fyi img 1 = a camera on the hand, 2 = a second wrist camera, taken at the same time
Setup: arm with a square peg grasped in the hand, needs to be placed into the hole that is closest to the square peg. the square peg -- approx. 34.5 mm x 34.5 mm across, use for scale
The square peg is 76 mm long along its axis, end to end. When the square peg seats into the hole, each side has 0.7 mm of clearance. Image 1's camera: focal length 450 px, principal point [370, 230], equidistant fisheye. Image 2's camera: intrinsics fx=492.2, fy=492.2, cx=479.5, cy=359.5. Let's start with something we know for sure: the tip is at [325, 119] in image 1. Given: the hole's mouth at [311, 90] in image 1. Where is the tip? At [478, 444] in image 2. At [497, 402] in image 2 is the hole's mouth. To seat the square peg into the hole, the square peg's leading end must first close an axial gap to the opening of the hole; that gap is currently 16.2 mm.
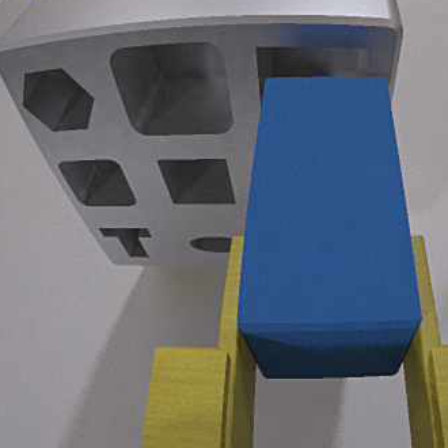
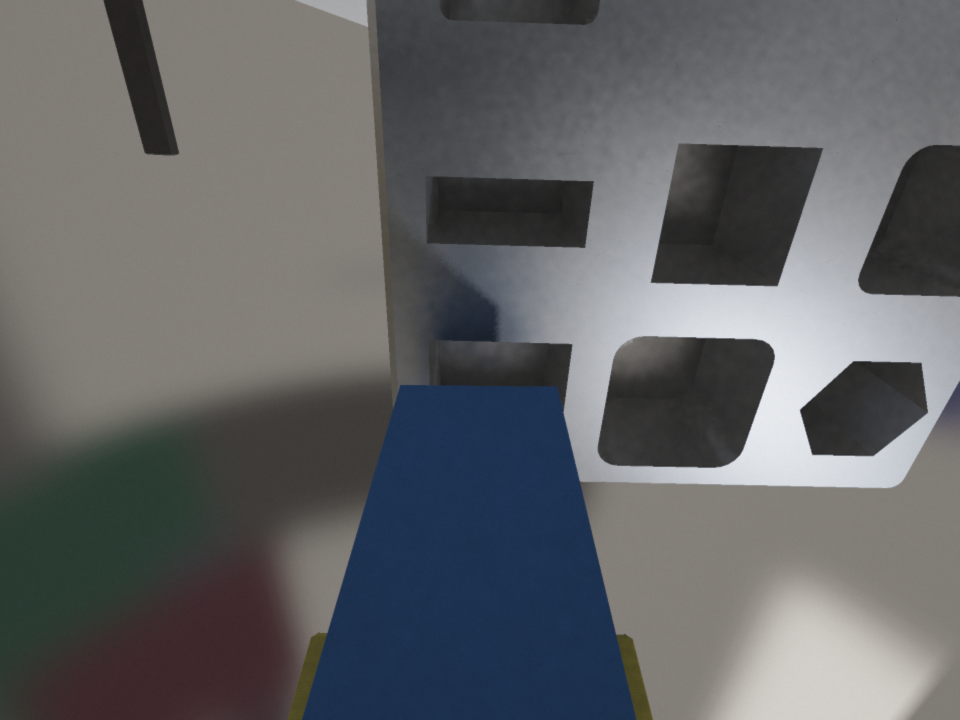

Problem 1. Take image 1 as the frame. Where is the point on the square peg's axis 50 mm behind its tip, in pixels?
[327, 256]
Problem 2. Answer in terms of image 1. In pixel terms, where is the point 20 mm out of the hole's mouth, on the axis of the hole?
[309, 130]
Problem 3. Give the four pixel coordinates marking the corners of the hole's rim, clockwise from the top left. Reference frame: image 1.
[255, 47], [369, 49], [360, 130], [263, 128]
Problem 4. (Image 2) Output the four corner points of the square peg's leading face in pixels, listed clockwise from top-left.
[406, 386], [550, 388], [541, 495], [415, 494]
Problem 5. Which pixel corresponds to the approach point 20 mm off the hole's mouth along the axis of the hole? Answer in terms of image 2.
[500, 450]
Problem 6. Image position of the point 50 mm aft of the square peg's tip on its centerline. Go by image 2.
[473, 656]
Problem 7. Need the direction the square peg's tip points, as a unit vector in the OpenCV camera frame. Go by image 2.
[0.01, -0.48, 0.88]
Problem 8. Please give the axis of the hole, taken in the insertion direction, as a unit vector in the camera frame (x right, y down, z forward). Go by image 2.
[0.00, -0.47, 0.88]
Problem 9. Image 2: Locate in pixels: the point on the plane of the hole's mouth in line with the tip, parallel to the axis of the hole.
[478, 407]
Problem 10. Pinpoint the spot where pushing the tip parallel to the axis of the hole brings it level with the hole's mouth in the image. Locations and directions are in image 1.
[326, 87]
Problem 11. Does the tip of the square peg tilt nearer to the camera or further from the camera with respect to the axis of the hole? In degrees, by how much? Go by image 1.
Further, 1°
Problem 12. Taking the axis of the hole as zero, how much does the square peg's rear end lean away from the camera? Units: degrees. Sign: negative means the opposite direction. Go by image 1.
-1
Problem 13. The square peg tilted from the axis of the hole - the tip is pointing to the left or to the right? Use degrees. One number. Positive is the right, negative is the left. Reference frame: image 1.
-1
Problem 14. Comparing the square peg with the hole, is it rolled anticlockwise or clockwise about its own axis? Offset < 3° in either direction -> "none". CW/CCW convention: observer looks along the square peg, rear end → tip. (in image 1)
none
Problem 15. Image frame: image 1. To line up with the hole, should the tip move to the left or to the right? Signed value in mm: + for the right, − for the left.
-5.0
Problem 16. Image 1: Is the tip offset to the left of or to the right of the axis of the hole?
Right
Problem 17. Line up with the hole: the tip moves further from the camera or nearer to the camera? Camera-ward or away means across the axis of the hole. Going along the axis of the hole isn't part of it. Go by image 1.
Further
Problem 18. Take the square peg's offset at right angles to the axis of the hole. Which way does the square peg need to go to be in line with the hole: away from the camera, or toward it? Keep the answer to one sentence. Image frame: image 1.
It needs to go away from the camera.
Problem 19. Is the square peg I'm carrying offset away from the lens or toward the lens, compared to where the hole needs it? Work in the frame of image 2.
It's offset away from the lens.
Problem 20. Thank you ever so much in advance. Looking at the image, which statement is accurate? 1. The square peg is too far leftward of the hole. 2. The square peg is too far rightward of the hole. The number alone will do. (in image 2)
1
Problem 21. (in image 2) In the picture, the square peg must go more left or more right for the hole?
More right
